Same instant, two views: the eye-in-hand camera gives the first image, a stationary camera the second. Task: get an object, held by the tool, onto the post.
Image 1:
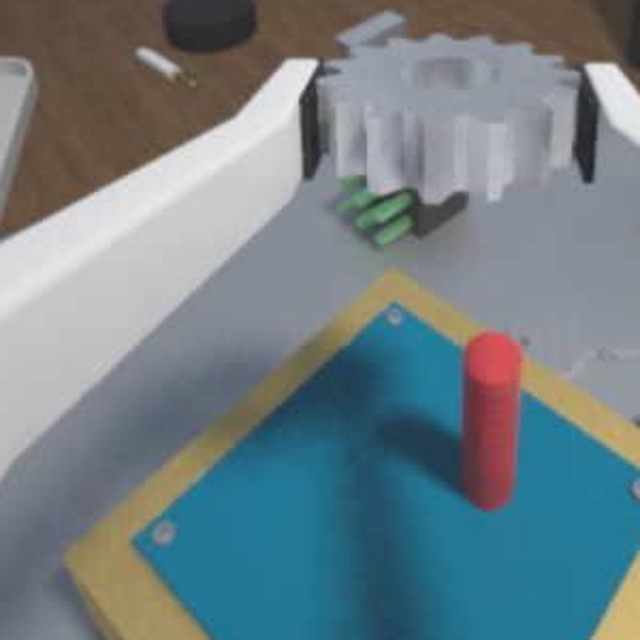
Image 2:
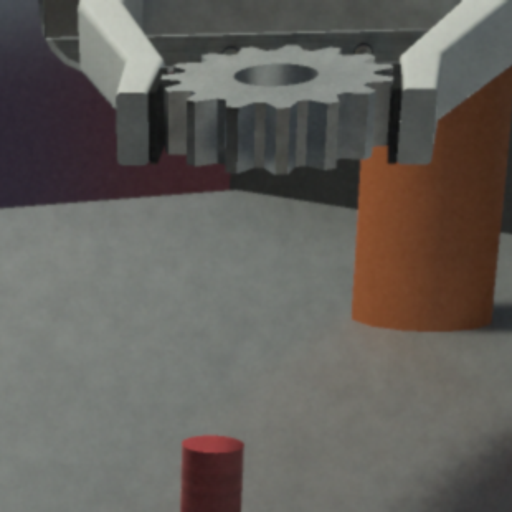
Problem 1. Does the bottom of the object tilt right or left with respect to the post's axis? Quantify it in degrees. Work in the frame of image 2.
Right, 1 degree
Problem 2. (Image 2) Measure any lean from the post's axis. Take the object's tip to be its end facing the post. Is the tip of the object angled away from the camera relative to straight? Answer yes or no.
yes
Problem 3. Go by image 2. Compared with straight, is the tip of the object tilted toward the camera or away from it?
The tip is tilted 13° away from the camera.
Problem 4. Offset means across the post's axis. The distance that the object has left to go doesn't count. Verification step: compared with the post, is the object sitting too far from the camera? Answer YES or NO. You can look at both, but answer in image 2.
YES
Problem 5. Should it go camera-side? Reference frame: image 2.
Yes.
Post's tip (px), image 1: x=492, y=356
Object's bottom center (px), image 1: x=448, y=140
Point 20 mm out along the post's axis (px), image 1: x=495, y=292
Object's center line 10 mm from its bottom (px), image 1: x=449, y=86
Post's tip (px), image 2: x=212, y=443
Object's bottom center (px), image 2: x=274, y=137
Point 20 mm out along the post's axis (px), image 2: x=216, y=351
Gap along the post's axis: 63 mm
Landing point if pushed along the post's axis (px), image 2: x=259, y=440
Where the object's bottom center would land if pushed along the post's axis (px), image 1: x=449, y=374
